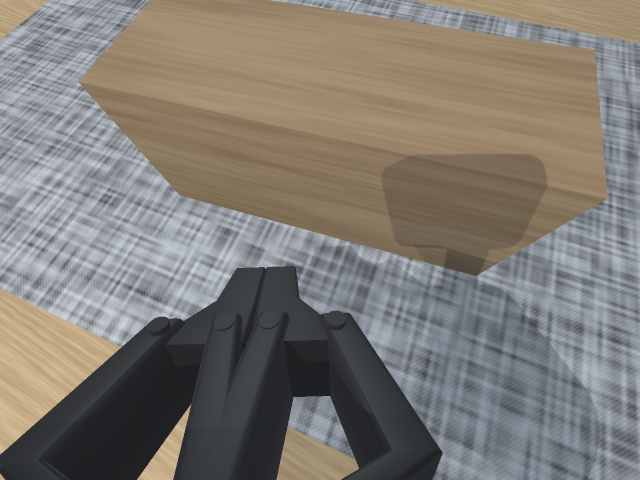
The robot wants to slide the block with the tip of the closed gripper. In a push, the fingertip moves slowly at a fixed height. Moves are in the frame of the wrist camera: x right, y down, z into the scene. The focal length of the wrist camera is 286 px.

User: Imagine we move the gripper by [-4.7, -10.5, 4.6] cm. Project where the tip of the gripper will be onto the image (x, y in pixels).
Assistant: [190, 59]

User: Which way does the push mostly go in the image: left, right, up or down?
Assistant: up

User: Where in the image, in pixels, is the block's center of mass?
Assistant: [333, 141]

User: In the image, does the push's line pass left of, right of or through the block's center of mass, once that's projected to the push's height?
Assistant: Left of it

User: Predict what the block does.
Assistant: It slides, and turns clockwise by about 30° (seen from above).

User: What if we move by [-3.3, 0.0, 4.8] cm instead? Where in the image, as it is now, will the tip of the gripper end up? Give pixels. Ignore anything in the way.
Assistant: [220, 275]

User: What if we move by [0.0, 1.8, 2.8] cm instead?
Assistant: [281, 324]

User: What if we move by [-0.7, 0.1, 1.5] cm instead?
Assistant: [258, 288]

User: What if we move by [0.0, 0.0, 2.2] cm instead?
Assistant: [279, 283]

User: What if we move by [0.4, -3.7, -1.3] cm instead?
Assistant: [275, 171]

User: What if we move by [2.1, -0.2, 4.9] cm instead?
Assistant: [329, 272]

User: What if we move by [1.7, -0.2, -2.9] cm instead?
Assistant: [324, 308]
